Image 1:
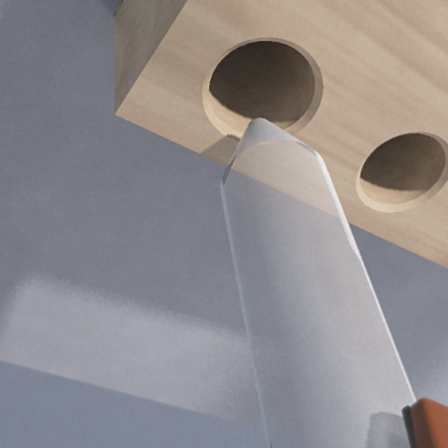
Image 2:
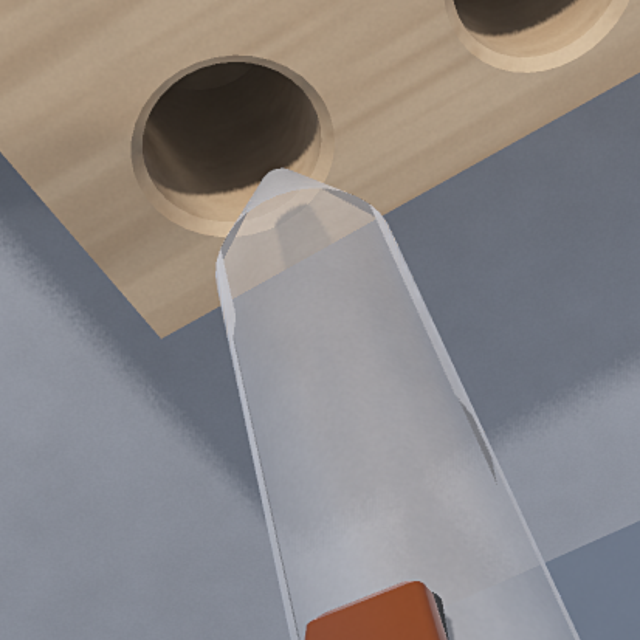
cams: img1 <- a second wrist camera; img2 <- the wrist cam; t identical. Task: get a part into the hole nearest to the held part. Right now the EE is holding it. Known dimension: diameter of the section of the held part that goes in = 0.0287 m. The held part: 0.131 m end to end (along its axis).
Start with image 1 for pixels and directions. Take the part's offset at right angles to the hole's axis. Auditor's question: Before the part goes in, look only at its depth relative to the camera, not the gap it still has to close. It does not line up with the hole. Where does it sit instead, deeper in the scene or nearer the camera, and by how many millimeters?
Deeper in the scene, 8.3 mm

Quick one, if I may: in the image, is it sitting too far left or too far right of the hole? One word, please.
left

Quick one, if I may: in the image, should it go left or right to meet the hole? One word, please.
right
